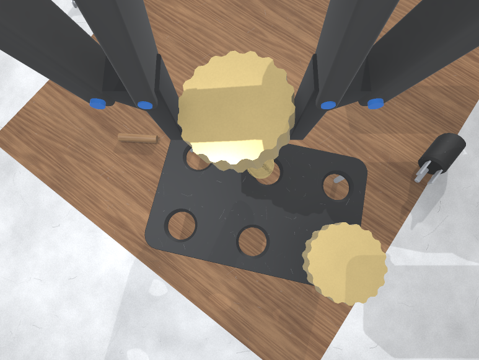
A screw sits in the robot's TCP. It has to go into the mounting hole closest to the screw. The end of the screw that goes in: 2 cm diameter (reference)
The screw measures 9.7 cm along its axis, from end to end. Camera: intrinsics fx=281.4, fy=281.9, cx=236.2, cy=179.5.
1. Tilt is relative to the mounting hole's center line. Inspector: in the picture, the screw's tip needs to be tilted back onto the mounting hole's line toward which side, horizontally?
Left
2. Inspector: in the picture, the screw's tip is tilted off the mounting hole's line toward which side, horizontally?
Right
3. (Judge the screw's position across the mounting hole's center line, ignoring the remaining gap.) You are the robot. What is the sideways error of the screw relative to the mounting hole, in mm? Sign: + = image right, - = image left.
-6.5 mm
